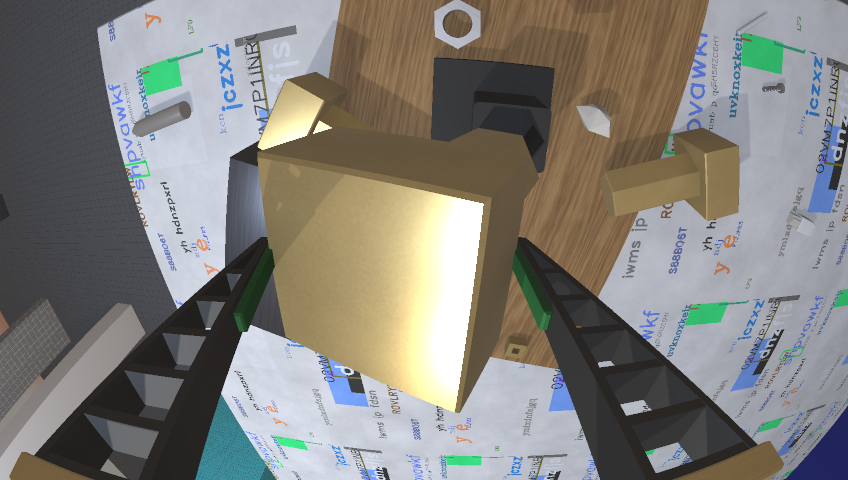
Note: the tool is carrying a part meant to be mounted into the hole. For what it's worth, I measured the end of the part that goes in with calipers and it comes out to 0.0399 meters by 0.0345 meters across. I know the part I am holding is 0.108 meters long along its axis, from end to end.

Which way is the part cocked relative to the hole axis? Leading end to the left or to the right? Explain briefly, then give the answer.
Leading end at (496, 168)
50 mm back along its center line: (454, 205)
If it were straight, that would be at (504, 215)
The difference has a component of 50.8 px to the left
At about 2.99 px/mm, that's 50.8 / 2.99 = 17.0 mm
Its rear end leans asin(17.0 / 50) = 20° that way, so its leading end points to the right
Final answer: Right

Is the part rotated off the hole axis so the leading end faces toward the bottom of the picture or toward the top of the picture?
Down
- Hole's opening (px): (510, 138)
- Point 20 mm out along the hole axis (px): (513, 146)
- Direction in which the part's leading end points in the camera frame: [0.45, -0.40, 0.80]

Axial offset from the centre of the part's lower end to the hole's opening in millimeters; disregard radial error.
Hard to tell when looking along the axis: probably 48 to 73 mm. A side view would settle it.
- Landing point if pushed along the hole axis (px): (490, 134)
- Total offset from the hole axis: 12.3 mm
